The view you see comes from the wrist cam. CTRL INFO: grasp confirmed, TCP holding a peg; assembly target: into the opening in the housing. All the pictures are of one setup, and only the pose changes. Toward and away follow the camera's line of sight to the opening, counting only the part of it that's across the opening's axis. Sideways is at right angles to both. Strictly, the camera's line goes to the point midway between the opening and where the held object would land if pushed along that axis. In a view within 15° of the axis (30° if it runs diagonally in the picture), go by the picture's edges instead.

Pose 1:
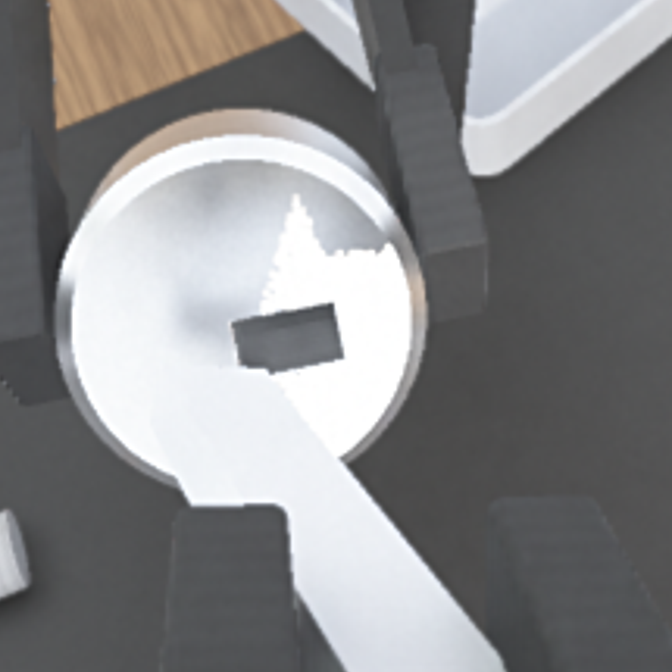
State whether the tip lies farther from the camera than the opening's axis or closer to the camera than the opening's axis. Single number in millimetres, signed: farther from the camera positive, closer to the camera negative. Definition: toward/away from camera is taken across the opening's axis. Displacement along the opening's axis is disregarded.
1.6

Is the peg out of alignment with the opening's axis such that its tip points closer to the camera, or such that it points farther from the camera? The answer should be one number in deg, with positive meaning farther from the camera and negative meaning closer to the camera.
-1

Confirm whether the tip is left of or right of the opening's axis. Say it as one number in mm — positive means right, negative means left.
-9.4

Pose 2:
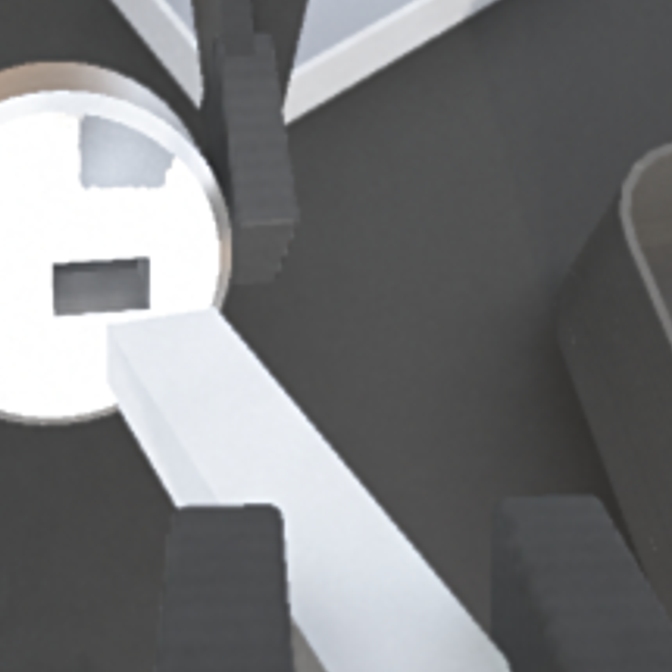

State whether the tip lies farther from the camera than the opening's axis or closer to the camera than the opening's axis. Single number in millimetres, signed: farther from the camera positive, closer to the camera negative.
-3.4

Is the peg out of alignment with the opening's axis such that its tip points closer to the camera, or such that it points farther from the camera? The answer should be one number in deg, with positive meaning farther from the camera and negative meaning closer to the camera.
-7

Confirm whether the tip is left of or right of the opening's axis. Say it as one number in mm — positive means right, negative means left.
4.7

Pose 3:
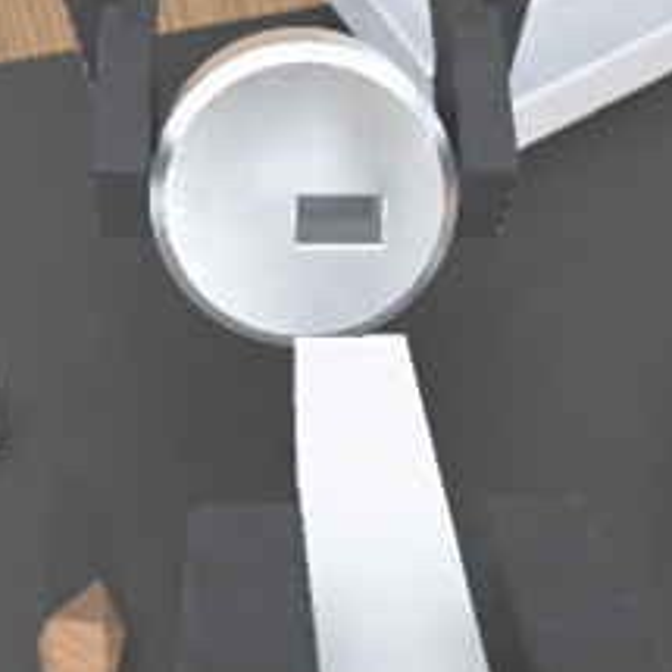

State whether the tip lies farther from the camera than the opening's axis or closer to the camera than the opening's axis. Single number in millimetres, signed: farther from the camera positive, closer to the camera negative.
4.2

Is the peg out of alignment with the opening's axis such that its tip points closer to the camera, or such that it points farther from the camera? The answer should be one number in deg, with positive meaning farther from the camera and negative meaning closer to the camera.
-2

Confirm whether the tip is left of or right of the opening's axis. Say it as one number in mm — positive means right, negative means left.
-3.4

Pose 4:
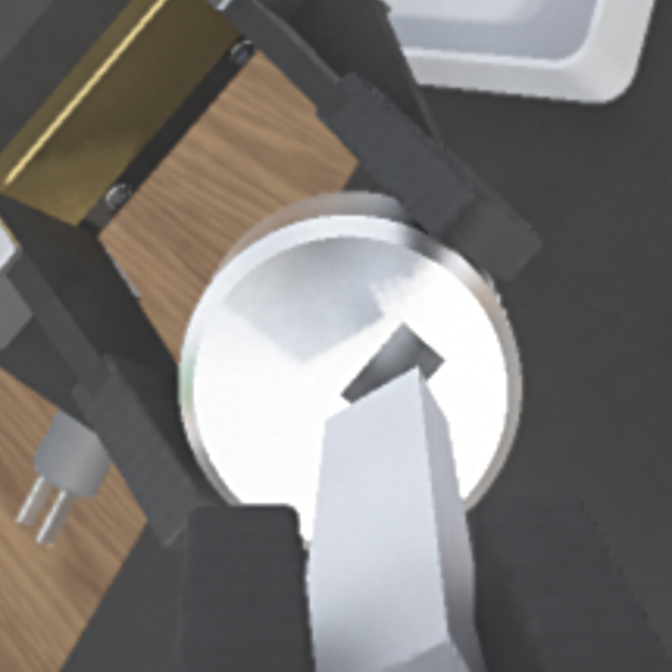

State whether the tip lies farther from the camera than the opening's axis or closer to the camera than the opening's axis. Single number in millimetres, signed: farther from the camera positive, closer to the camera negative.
-2.2

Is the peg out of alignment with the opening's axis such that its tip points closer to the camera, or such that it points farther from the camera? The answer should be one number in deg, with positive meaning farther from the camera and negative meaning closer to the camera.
0

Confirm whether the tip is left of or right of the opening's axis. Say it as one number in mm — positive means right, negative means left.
-0.9

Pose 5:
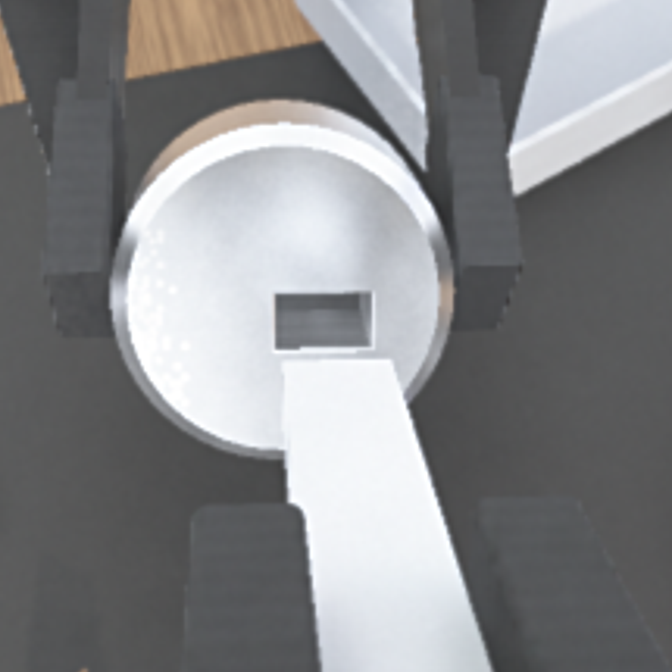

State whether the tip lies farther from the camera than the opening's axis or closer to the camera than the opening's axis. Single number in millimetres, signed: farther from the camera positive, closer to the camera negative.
0.0

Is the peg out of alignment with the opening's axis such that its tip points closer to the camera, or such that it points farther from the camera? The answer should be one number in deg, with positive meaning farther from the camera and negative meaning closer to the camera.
0

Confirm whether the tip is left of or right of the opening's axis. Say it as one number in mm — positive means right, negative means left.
0.0

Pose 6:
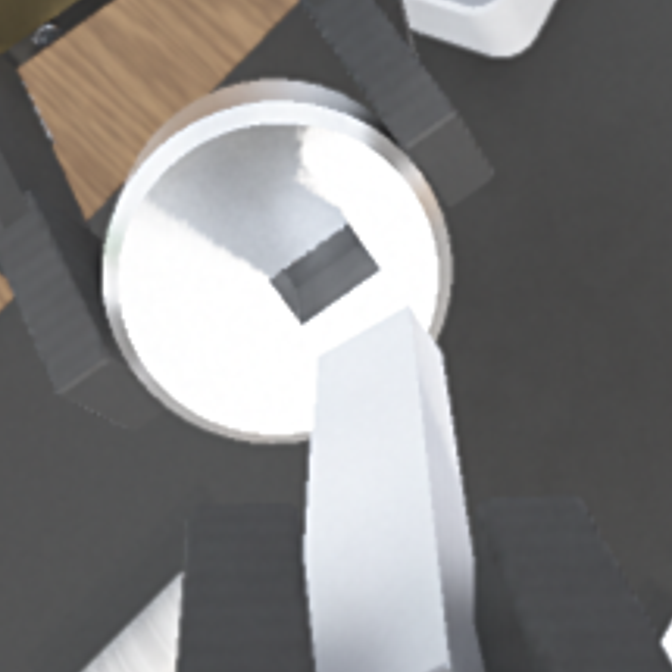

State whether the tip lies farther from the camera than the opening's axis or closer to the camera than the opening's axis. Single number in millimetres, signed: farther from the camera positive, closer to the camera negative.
3.7

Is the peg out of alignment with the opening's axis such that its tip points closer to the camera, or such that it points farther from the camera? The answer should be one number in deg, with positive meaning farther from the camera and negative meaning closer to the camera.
-3

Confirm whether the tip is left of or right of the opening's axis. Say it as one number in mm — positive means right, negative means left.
3.7

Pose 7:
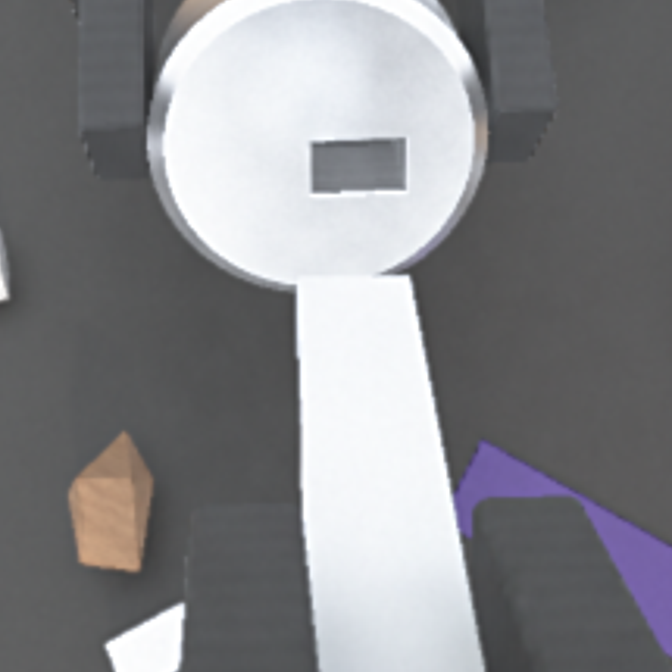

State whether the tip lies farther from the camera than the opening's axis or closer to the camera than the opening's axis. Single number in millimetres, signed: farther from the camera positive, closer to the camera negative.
3.3

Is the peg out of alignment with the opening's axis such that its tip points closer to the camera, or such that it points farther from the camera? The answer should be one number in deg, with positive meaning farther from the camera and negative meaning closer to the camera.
1

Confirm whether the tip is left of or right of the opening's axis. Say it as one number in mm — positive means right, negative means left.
-4.0

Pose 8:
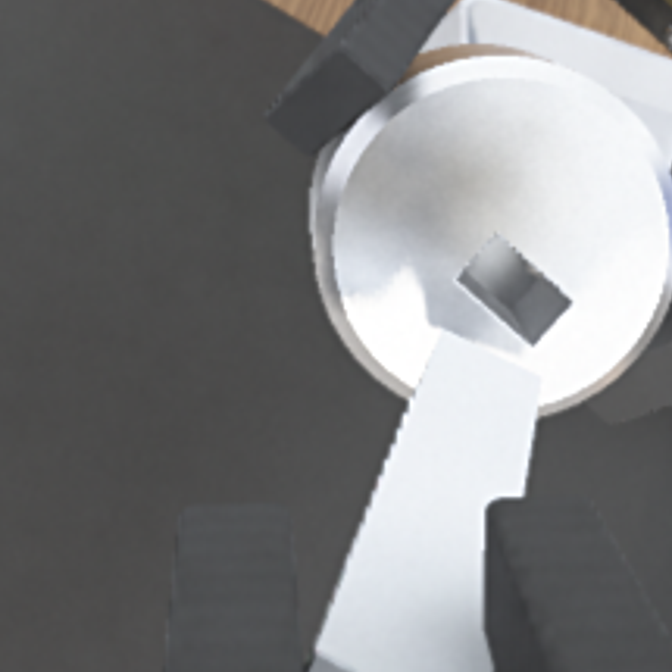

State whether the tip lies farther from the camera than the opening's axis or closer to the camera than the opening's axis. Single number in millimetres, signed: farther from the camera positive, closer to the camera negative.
2.9

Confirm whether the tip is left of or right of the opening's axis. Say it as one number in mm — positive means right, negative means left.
-8.3
